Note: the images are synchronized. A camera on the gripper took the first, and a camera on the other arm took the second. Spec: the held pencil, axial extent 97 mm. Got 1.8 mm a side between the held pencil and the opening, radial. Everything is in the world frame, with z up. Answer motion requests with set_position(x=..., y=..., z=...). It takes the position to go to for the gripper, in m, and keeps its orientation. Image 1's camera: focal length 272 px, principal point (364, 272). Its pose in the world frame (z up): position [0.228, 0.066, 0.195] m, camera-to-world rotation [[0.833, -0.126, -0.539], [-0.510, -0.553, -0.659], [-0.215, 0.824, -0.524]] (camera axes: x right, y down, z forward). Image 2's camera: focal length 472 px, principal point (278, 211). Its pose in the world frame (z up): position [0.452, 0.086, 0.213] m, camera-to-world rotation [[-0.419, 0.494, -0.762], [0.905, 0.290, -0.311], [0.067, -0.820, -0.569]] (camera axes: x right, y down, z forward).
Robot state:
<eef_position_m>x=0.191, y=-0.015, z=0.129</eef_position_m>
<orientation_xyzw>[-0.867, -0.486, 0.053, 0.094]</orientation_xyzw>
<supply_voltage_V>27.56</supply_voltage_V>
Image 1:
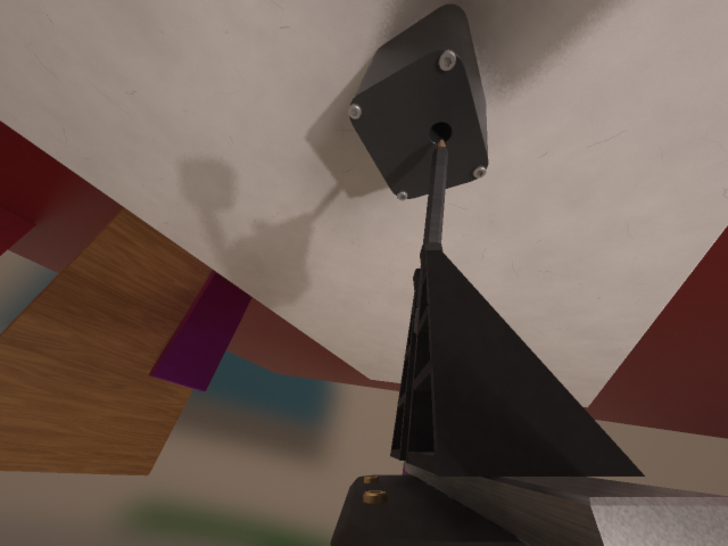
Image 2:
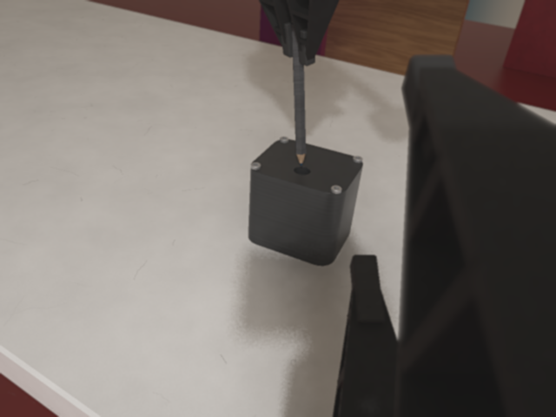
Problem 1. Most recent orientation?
[-0.867, -0.486, 0.053, 0.094]
